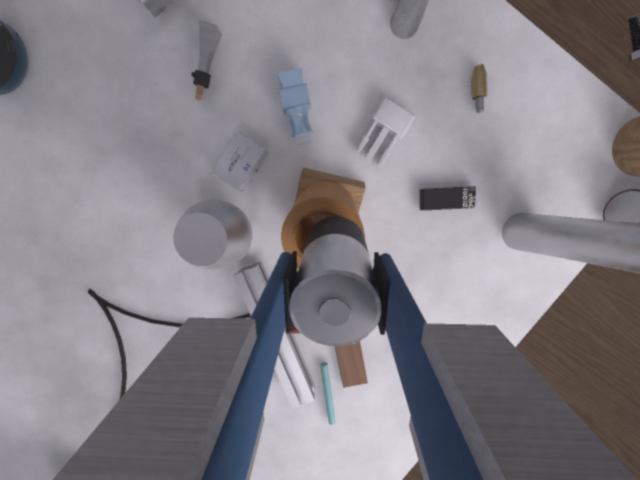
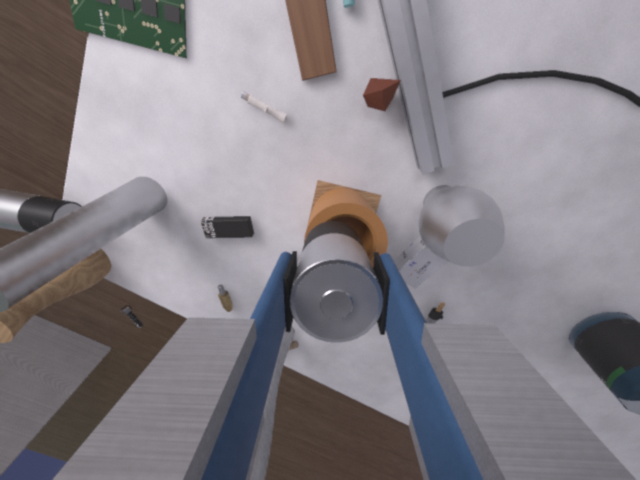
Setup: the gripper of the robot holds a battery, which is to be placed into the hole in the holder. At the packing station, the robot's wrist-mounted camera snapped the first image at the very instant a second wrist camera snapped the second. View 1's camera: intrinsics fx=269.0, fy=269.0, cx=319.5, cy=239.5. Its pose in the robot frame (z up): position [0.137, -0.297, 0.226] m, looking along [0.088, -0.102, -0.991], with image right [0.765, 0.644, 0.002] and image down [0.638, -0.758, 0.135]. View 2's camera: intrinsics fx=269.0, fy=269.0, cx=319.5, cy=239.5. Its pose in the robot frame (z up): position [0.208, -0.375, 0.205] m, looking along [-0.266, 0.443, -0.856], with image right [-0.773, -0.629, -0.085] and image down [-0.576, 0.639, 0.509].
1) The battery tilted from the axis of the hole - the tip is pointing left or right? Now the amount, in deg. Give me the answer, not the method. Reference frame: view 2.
left, 1.0°
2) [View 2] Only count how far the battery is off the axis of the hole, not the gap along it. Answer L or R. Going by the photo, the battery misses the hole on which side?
L
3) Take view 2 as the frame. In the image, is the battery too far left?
Yes
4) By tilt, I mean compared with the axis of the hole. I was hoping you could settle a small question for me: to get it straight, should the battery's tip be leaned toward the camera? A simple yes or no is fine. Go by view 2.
Yes
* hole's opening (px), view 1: (322, 238)
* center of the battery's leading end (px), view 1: (335, 244)
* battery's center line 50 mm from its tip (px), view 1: (335, 293)
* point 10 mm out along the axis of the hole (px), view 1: (321, 244)
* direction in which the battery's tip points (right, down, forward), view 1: [0.06, -0.38, 0.92]
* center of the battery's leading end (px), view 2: (332, 249)
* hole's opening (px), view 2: (345, 244)
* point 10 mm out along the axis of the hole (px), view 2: (346, 250)
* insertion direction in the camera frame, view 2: [0.04, -0.32, 0.95]
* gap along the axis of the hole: 8.5 mm
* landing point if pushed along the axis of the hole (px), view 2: (332, 244)
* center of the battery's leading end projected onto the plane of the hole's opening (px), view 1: (335, 238)
